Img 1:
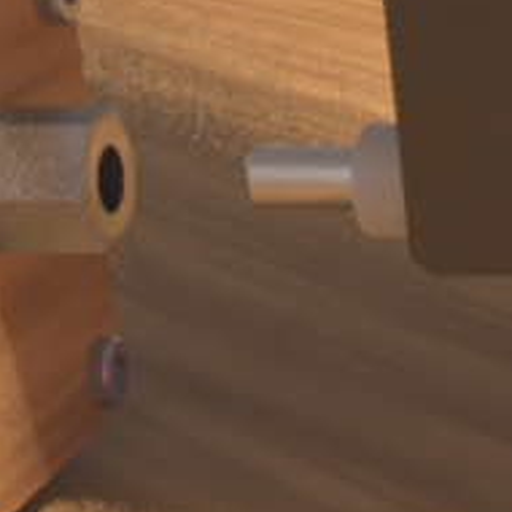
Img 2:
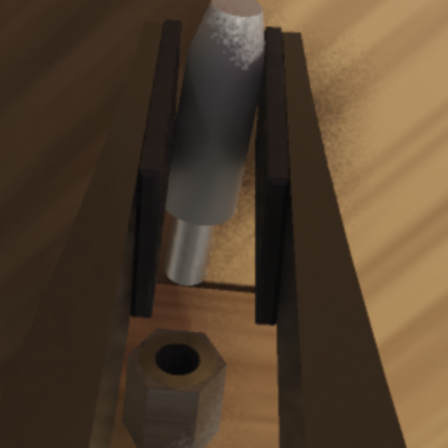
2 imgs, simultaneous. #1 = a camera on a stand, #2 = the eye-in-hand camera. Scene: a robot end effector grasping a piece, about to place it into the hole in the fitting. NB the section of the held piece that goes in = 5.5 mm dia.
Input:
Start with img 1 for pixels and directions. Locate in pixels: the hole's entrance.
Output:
(110, 179)
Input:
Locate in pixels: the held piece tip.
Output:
(252, 176)
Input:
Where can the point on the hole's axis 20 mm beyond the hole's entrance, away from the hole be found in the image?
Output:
(330, 179)
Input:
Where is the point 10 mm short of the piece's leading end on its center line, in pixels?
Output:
(361, 178)
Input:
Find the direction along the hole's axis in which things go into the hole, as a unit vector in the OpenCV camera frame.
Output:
[-0.97, -0.03, 0.24]
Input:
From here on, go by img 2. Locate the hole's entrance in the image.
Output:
(177, 359)
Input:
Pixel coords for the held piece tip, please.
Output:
(184, 276)
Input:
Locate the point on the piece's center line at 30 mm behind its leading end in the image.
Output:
(225, 67)
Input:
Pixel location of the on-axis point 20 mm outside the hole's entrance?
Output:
(191, 228)
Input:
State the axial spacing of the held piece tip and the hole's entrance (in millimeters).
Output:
12.9 mm
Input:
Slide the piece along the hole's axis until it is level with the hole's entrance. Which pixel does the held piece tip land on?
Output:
(175, 360)
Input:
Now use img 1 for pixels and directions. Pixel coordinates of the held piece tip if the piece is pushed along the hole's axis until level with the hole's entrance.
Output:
(111, 177)
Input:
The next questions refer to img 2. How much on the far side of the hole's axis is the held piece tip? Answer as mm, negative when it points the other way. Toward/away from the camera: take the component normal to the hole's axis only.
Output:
-0.1
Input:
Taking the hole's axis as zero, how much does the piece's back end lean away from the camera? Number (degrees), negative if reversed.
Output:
-0.2
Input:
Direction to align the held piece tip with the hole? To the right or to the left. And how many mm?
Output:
Right, 0.2 mm
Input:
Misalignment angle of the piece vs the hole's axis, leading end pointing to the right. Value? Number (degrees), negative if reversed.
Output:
-4.3
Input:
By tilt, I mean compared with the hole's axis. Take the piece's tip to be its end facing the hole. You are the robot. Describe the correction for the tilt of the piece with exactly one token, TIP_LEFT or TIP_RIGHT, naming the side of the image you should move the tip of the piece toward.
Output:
TIP_RIGHT
